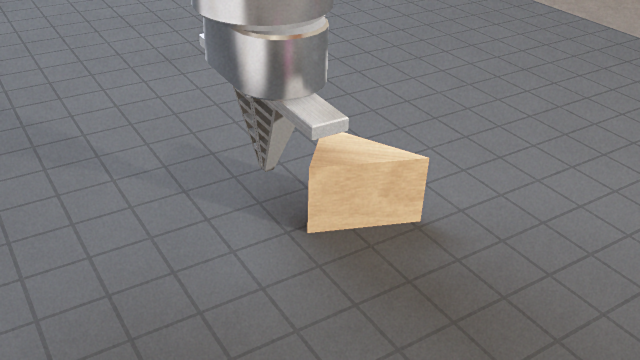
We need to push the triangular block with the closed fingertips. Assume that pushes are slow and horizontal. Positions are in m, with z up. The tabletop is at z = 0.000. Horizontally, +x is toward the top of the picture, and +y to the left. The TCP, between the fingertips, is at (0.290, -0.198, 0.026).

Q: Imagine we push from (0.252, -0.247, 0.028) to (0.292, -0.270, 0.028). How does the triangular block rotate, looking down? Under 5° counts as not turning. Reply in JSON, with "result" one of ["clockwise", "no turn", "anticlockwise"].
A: {"result": "anticlockwise"}
